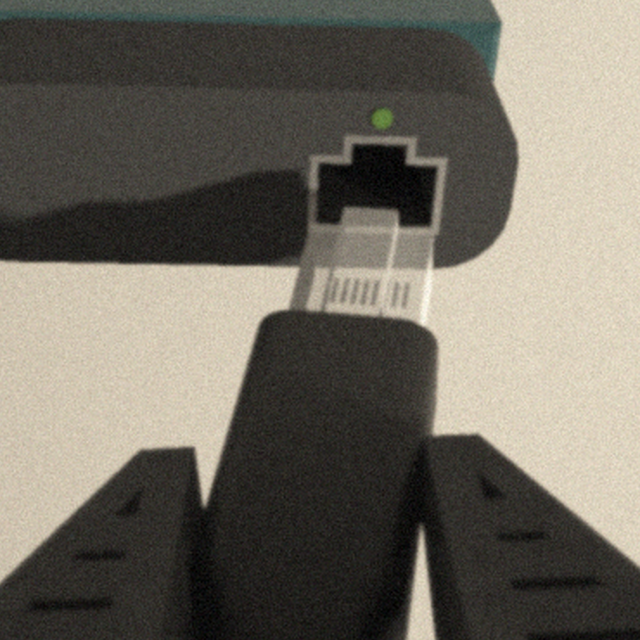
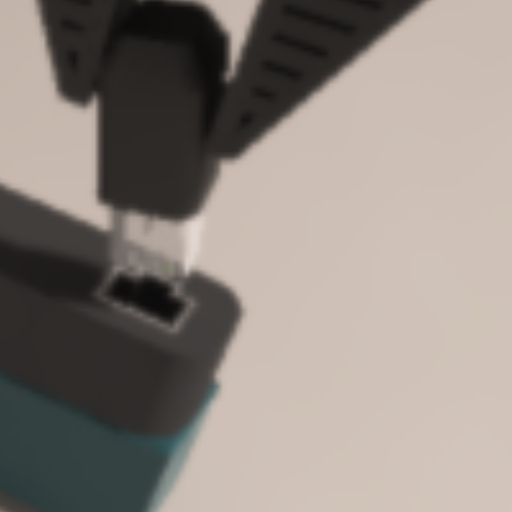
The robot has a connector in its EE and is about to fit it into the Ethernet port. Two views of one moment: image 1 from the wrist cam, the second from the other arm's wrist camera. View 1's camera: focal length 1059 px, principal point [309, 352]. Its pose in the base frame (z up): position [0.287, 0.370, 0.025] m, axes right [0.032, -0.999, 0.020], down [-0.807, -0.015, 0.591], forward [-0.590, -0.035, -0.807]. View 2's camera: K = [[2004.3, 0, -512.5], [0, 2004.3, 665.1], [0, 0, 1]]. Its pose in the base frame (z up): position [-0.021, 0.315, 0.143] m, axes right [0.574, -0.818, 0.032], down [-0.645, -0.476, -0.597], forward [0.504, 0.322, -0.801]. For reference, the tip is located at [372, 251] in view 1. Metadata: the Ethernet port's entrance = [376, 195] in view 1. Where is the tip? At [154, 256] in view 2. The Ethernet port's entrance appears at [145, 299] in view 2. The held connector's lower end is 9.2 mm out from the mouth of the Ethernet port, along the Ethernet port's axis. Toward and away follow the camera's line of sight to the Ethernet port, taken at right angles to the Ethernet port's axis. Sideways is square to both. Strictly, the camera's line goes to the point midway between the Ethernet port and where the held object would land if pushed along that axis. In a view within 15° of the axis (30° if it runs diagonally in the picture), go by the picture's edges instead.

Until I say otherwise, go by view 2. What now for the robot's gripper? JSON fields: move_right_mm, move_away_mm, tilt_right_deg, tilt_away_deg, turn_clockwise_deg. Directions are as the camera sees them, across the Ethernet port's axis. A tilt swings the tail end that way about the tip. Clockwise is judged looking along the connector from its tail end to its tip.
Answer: {"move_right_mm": 1.1, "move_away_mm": 1.1, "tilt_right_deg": 13, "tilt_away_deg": 9, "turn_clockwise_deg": 4}
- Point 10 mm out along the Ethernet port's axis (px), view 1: [383, 245]
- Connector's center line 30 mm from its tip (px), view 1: [320, 505]
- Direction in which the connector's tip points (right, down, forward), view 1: [0.17, -0.72, 0.67]
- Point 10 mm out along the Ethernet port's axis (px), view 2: [164, 250]
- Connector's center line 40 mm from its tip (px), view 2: [164, 52]
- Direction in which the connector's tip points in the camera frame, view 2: [0.23, 0.54, 0.81]
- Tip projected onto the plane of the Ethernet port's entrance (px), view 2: [136, 301]
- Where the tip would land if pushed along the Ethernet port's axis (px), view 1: [366, 206]
